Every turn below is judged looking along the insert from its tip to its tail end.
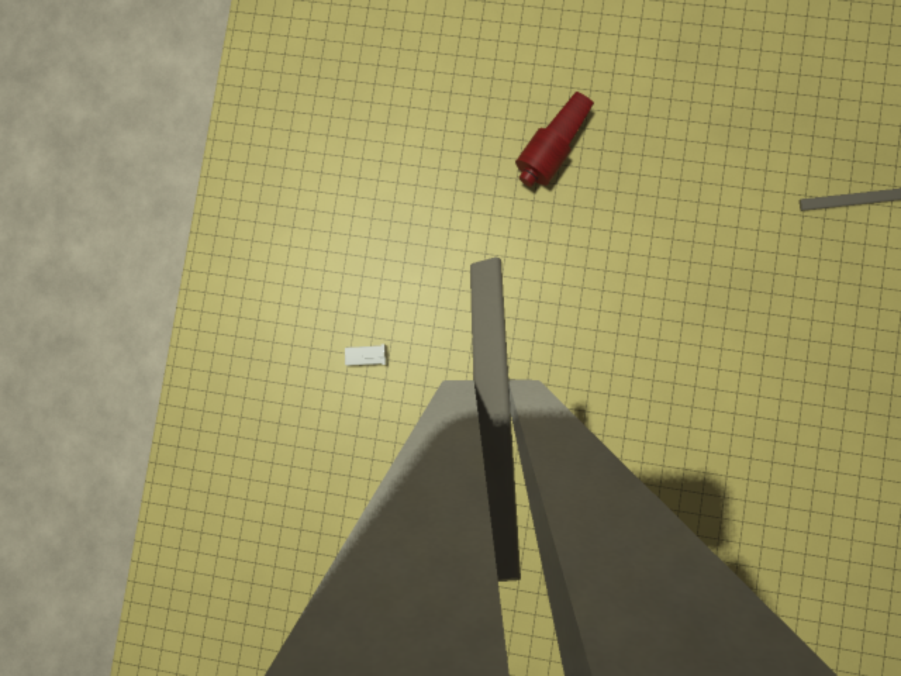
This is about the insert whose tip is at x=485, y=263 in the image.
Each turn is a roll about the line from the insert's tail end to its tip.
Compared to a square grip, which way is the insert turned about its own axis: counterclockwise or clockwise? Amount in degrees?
clockwise, 24°
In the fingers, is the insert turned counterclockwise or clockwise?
clockwise
